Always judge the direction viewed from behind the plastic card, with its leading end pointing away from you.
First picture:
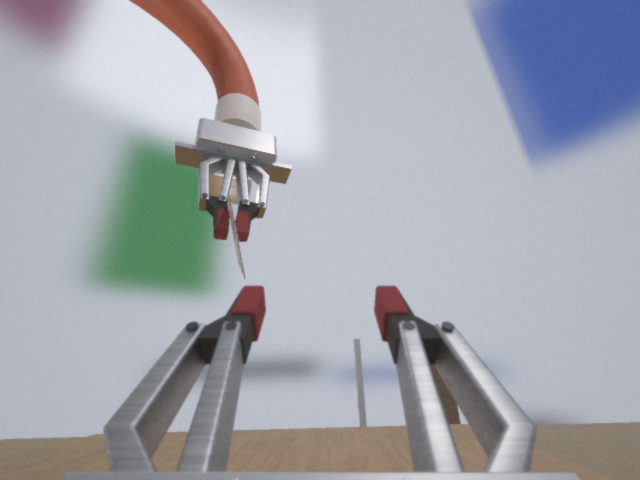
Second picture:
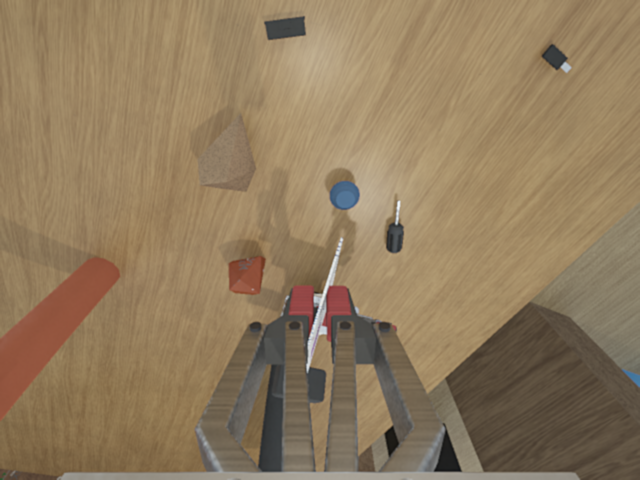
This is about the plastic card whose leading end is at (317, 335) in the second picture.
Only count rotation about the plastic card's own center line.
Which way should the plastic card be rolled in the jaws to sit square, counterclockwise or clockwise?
Counterclockwise
